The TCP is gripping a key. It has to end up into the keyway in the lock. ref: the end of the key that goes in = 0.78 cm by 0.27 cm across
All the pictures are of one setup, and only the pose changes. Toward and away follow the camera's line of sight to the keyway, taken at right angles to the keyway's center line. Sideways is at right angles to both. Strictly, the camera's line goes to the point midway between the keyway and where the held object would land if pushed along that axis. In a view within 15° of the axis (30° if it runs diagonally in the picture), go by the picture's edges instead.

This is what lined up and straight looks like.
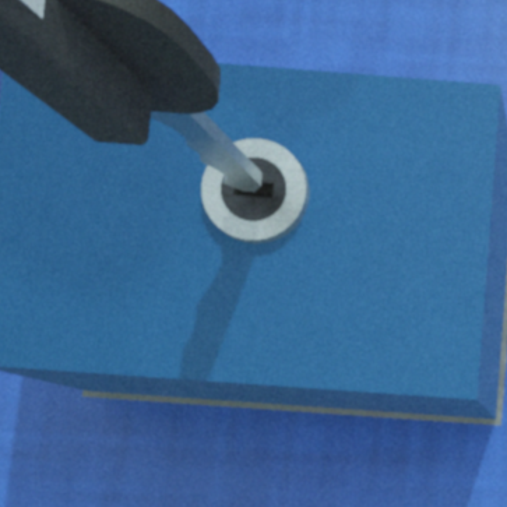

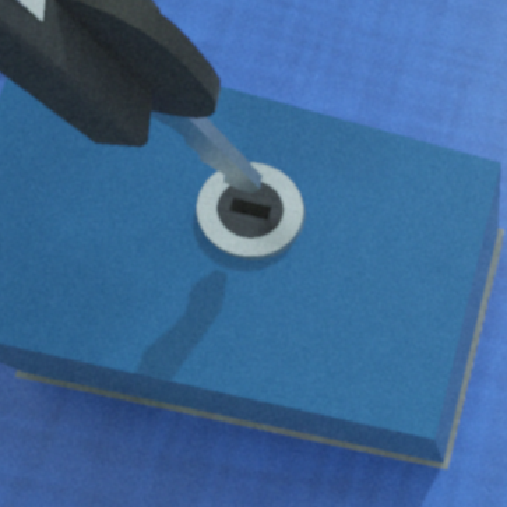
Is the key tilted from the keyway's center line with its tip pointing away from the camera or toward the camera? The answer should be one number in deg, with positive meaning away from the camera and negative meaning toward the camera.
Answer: 1
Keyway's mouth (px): [250, 208]
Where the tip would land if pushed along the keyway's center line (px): [262, 206]
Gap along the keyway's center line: 8 mm

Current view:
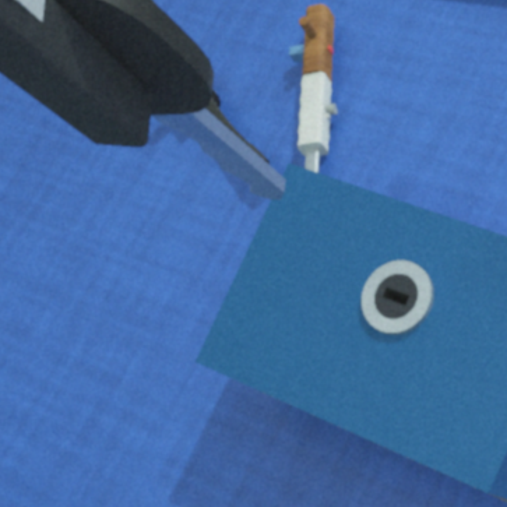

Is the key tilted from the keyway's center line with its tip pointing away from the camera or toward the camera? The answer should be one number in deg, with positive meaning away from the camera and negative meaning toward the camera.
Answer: 5

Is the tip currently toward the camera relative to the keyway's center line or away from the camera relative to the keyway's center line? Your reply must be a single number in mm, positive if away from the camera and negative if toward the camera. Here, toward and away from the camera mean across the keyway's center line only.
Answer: -3
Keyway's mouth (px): [395, 296]
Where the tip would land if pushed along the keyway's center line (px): [404, 299]
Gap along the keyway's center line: 56 mm

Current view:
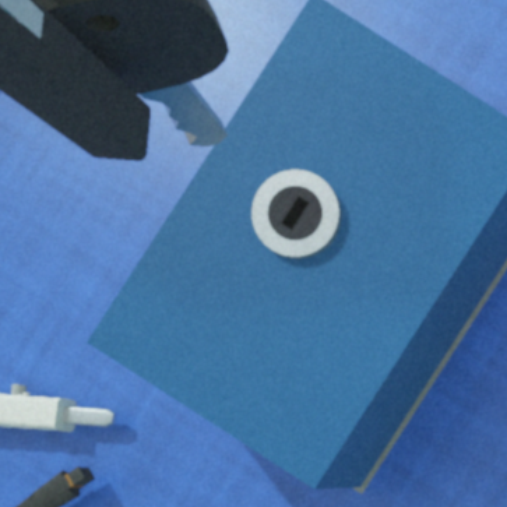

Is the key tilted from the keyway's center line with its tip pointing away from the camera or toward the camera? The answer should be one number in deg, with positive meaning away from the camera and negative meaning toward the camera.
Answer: 16

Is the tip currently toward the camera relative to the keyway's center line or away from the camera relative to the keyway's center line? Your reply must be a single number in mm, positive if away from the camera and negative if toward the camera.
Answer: 6
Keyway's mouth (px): [295, 213]
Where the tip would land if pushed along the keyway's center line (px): [276, 198]
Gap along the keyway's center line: 30 mm
